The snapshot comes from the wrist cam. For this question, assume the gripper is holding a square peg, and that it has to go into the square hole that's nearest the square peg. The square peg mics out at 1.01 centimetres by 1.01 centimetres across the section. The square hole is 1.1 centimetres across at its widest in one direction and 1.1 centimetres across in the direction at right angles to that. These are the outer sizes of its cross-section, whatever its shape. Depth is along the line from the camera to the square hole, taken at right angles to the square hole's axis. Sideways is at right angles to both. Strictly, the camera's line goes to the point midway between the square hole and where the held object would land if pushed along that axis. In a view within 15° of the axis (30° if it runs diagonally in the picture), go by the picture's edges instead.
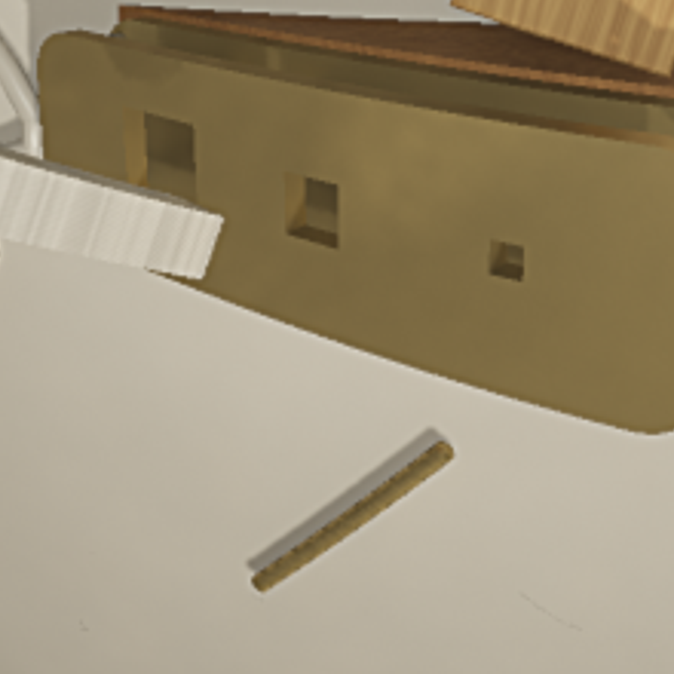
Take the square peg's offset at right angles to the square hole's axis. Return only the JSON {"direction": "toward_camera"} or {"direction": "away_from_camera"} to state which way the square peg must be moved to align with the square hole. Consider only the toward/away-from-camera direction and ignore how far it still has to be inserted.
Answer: {"direction": "toward_camera"}

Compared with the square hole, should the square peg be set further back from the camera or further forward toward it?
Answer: Further forward

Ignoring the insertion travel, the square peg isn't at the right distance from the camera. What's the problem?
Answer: It's too far from the camera.

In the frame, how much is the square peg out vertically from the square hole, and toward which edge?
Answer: 3.2 mm, toward the top edge

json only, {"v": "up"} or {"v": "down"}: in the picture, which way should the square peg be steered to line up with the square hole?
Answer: {"v": "down"}

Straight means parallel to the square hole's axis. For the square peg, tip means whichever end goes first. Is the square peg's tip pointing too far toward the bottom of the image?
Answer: Yes
